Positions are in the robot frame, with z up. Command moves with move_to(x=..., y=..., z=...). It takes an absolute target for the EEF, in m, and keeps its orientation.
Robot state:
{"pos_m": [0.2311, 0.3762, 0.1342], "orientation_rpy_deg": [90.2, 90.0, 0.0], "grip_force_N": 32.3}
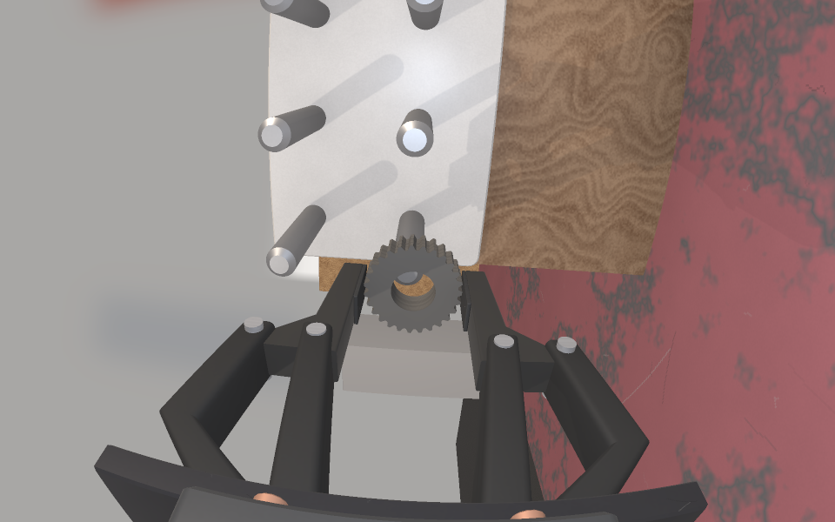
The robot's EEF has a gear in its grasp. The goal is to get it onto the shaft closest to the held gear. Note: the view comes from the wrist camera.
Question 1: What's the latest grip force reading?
32.3 N
